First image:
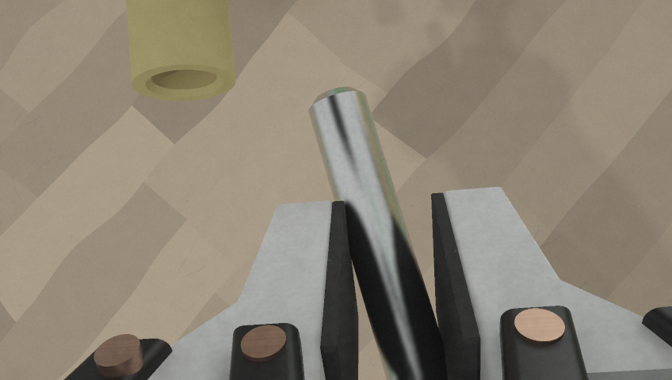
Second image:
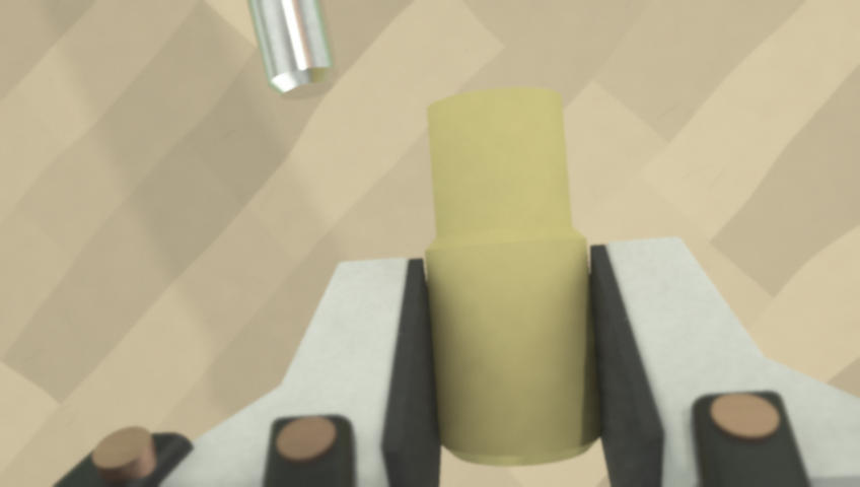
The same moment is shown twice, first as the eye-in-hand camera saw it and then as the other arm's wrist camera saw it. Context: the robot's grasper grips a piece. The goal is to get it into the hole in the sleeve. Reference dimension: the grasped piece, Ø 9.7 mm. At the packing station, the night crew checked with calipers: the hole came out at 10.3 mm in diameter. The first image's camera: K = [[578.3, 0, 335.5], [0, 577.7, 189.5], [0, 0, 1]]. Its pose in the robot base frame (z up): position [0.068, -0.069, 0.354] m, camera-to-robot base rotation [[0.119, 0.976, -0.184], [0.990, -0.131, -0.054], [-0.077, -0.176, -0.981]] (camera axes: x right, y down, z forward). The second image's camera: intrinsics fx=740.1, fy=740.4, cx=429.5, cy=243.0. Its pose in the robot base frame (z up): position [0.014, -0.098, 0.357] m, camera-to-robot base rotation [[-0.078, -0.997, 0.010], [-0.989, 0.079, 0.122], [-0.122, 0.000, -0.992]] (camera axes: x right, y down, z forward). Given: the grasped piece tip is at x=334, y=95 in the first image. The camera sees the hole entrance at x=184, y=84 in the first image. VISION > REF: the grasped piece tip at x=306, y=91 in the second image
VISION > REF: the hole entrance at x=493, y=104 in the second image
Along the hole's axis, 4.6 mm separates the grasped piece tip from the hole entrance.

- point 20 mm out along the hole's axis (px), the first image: x=195, y=205
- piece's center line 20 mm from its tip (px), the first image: x=369, y=212
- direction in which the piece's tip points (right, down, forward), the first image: [-0.28, -0.94, 0.18]
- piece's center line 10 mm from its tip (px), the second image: x=289, y=16
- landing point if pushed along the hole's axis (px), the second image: x=309, y=127
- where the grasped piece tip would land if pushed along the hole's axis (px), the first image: x=331, y=68

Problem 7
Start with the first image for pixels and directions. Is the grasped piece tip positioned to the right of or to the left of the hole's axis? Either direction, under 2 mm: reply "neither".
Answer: right

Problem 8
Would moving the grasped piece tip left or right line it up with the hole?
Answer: left

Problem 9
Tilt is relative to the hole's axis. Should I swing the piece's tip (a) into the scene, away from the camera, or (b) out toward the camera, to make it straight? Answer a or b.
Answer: b

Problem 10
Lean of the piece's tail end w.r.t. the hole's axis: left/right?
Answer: right

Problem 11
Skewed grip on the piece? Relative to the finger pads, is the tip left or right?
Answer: left

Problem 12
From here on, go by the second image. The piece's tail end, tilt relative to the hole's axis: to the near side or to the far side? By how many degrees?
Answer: far side, 1°

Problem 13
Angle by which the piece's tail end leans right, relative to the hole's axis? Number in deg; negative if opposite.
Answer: -9

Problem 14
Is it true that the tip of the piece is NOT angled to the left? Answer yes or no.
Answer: yes
